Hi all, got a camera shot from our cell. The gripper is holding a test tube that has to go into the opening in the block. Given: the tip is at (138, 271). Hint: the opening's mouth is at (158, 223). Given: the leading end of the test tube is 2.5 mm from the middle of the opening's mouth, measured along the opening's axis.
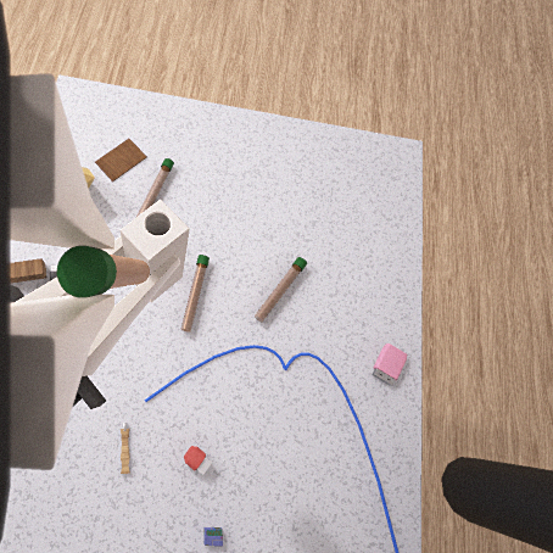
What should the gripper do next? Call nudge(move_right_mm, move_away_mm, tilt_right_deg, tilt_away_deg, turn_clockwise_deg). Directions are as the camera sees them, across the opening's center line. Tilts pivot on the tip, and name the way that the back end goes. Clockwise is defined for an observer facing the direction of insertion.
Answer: nudge(13.8, 32.0, 8, 20, 0)
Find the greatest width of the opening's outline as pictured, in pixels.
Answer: 25
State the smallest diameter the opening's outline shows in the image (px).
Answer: 23
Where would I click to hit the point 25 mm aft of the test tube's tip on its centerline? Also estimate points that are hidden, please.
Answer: (130, 271)
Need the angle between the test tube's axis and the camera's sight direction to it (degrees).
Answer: 9
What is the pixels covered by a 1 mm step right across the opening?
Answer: 1.6
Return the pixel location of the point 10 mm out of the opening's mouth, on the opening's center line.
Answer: (157, 216)
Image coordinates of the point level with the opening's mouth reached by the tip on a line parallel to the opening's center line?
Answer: (138, 273)
